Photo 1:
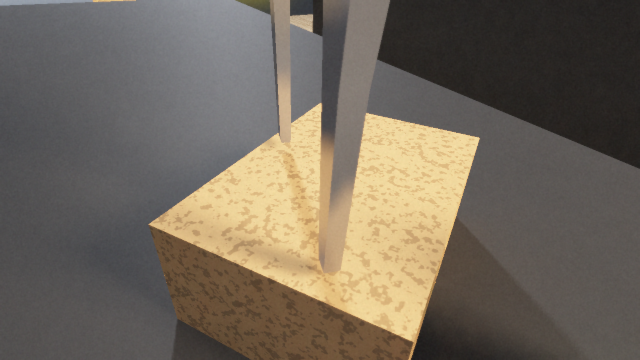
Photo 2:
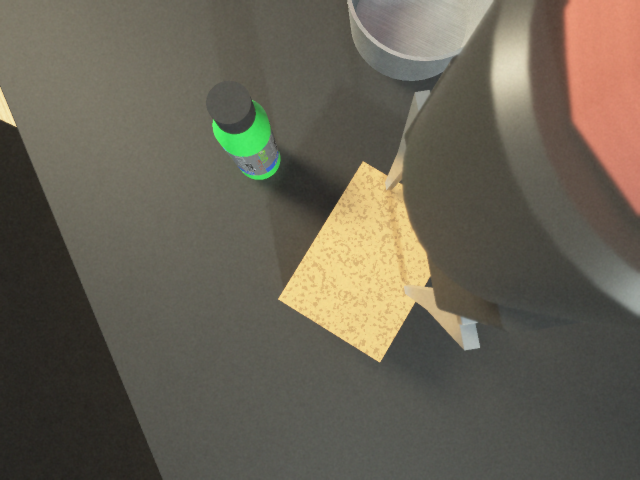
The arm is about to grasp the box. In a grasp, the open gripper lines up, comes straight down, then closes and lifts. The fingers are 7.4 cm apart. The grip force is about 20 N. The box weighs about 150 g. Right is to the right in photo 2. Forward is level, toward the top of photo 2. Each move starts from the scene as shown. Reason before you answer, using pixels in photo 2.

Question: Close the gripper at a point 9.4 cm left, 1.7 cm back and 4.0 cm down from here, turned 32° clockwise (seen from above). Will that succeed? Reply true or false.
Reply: Open fingertips: [263, 300] and [297, 222]
Their height above the table: 1.5 cm
Way in: clear.
Between the pads: nothing. They close 1.1 cm to the side of it.
Answer: false

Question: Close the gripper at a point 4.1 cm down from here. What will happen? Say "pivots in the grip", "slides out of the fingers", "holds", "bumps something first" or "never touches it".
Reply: Open fingertips: [380, 200] and [395, 283]
Their height above the table: 1.4 cm
Way in: a finger hits the box at [384, 185].
Answer: bumps something first
